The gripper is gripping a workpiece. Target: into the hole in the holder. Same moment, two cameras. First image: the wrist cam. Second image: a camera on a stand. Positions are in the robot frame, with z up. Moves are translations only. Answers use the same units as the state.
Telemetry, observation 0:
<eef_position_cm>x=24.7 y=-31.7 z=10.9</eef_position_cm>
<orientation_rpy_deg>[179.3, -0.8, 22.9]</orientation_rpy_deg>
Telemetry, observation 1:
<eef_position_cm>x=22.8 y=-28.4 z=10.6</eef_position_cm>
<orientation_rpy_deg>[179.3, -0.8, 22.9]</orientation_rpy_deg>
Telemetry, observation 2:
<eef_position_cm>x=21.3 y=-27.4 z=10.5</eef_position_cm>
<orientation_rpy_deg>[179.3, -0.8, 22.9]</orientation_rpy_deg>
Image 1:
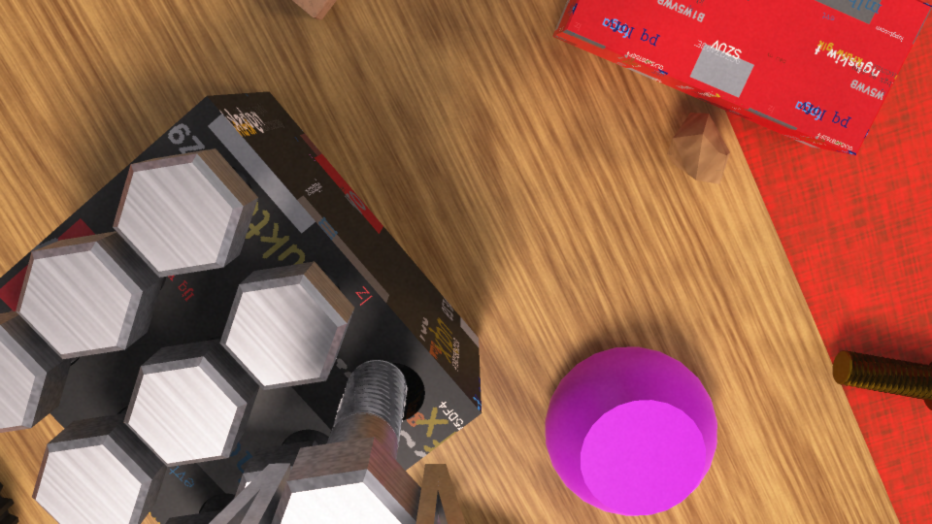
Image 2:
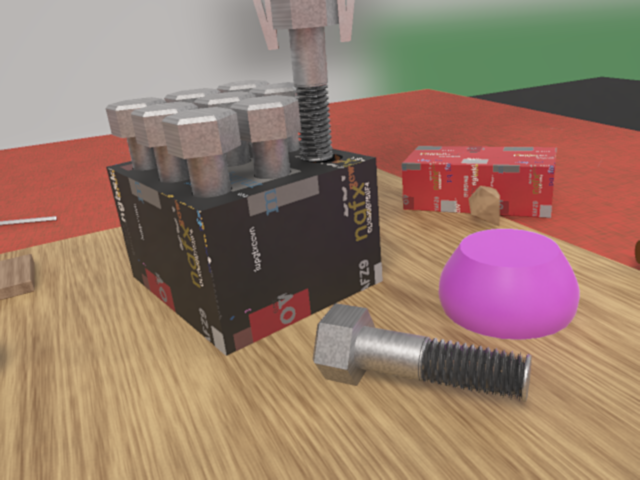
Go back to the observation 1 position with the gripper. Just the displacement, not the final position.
x=1.5 y=-1.0 z=0.1
